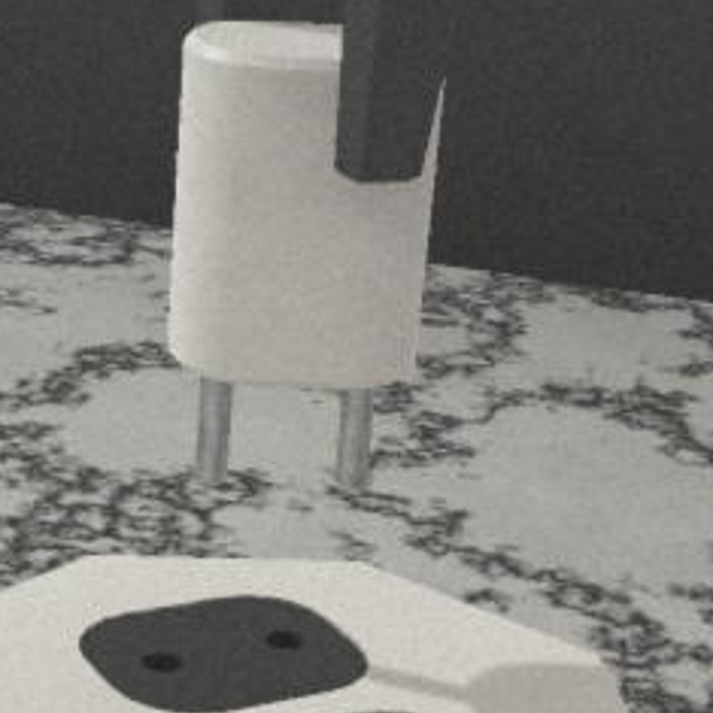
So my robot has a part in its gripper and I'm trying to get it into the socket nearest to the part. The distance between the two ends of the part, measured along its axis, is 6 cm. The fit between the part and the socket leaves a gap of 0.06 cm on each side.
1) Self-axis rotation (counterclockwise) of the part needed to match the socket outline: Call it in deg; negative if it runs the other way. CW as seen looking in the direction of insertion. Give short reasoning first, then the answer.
Across its tip, its midline runs from [194, 480] to [365, 486]
Matched to the socket, that would run from [204, 494] to [353, 472]
So it's rolled about 25° clockwise
=> +25

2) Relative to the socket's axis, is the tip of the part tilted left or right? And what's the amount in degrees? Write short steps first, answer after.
Tip at [280, 483]
50 mm back along its center line: [309, 116]
If it were straight, that would be at [315, 118]
The difference has a component of 5.5 px left
At about 7.94 px/mm, that's 5.5 / 7.94 = 0.7 mm
Its top leans asin(0.7 / 50) = 1° that way, so its tip points right
=> 1° right

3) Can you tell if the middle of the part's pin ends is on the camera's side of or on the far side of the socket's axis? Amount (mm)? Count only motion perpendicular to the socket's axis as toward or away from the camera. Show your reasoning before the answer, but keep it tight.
Tip at [280, 483], socket at [224, 651]
Gap along the axis ≈ 22.9 mm
Pushed straight in, it lands at [266, 634]
Its miss has a component of 20.7 px away from the camera
Scale that way ≈ 3.28 px/mm
Offset = 20.7 / 3.28 = 6.3 mm
=> 6.3 mm to the far side

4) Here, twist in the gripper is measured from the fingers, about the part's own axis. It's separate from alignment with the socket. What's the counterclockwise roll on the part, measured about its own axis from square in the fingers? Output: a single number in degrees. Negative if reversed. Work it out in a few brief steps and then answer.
Across its tip, its midline runs from [194, 480] to [365, 486]
Square in the fingers, that would run from [204, 494] to [353, 472]
So it's rolled about 25° clockwise
=> -25
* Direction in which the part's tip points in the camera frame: [-0.06, 0.92, 0.39]
